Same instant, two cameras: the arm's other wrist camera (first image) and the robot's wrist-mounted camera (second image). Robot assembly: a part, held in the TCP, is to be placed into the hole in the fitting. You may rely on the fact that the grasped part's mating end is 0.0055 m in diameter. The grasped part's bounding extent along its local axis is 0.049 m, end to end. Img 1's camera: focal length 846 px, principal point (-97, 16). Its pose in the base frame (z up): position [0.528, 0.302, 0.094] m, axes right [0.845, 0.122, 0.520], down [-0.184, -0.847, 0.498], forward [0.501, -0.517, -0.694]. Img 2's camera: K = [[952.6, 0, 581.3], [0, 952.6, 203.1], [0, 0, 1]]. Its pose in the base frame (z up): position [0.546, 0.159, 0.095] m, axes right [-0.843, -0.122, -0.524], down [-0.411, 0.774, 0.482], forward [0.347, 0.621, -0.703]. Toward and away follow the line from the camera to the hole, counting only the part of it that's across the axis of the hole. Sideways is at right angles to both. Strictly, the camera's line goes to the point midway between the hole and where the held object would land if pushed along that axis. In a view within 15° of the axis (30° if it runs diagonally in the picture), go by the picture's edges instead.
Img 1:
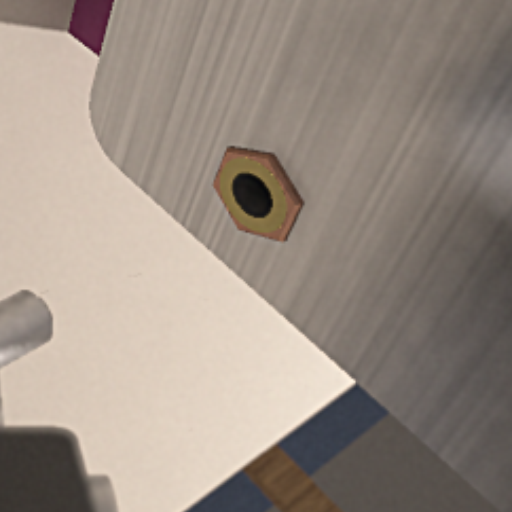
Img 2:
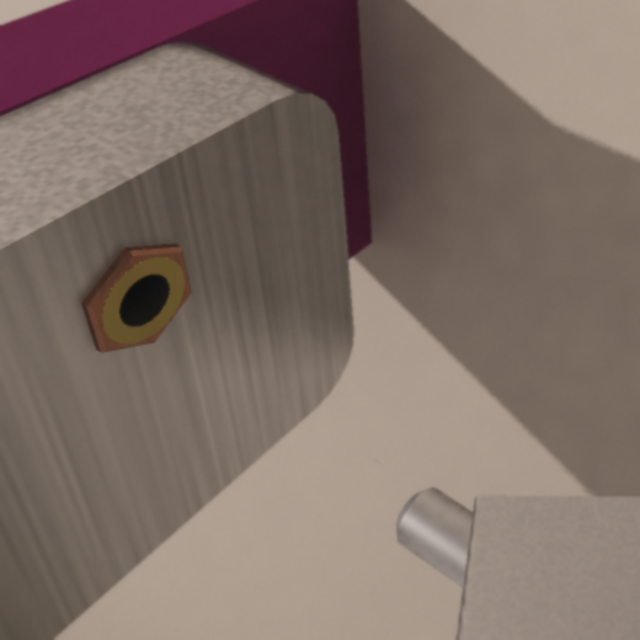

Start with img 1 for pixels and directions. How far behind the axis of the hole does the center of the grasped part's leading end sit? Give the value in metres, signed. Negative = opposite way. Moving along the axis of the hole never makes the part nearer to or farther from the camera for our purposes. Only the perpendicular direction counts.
-0.003
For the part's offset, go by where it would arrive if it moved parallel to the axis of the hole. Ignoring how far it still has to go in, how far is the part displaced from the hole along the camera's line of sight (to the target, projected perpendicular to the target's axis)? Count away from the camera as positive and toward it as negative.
-3 mm
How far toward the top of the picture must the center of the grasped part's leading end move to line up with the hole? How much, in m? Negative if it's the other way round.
0.001
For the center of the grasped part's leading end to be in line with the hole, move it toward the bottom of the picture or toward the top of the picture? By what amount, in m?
up, 0.001 m
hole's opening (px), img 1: (252, 195)
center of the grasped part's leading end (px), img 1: (40, 312)
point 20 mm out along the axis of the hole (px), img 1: (138, 250)
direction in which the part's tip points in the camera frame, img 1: [0.84, -0.23, 0.50]
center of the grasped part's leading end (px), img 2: (411, 510)
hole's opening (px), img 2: (144, 300)
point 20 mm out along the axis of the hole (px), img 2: (287, 388)
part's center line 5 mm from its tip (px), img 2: (455, 541)
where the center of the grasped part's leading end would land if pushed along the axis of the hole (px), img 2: (127, 329)
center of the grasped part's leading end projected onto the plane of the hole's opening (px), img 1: (274, 195)
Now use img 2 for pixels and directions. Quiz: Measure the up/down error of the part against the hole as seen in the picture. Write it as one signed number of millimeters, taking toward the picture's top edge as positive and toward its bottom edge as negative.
-3 mm
